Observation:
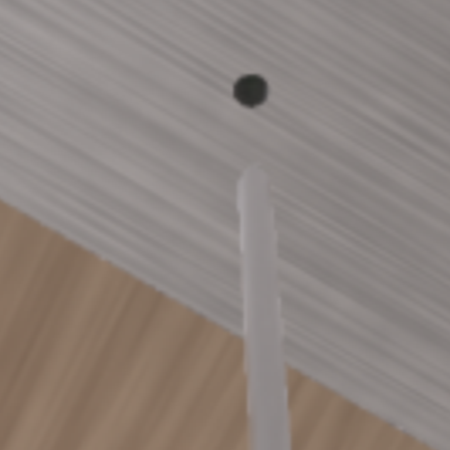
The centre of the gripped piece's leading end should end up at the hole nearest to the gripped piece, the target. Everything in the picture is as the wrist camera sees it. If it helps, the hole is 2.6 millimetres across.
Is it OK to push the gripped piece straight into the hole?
Yes. It's lined up and straight, so push it straight in.
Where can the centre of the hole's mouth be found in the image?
x=251, y=90
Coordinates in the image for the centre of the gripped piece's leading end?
x=253, y=162
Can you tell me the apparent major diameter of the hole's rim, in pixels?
37 px
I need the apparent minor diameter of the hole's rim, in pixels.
33 px
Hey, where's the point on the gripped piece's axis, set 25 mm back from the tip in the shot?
x=266, y=379
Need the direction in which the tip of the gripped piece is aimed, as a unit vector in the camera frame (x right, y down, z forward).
[0.00, -0.28, 0.96]
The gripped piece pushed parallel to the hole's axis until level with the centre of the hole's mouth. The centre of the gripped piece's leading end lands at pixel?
x=249, y=90
